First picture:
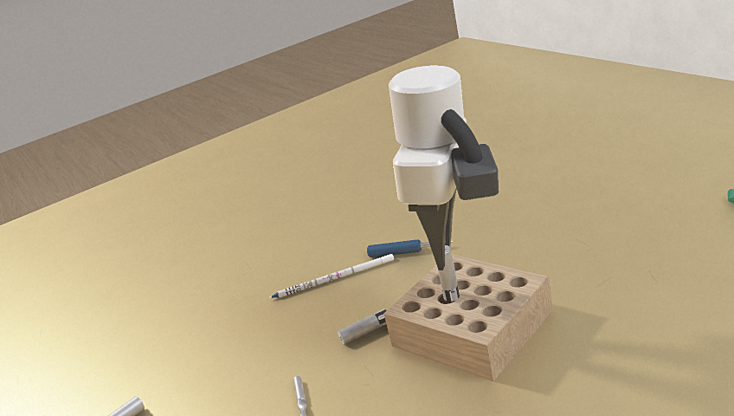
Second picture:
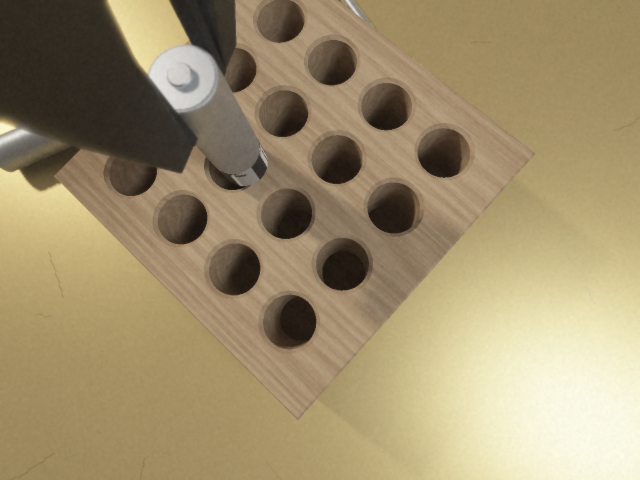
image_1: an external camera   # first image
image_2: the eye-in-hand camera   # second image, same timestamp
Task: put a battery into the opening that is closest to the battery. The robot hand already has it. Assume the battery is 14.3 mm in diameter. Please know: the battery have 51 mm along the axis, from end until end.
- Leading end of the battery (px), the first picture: (451, 296)
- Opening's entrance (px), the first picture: (447, 298)
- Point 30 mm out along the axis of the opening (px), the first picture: (441, 269)
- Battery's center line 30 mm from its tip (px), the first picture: (446, 268)
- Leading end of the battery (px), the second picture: (245, 163)
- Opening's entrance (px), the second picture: (232, 164)
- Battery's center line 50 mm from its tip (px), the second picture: (181, 77)
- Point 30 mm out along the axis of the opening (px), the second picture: (198, 123)
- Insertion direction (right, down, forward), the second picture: [0.07, 0.15, 0.99]
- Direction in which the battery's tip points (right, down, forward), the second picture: [0.07, 0.15, 0.99]
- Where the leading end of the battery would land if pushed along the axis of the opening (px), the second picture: (245, 164)
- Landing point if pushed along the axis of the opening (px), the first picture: (451, 297)
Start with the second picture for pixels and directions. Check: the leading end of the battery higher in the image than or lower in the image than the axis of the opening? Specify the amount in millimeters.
Higher, 0.1 mm
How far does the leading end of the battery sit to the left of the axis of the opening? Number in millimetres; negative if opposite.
-3.9
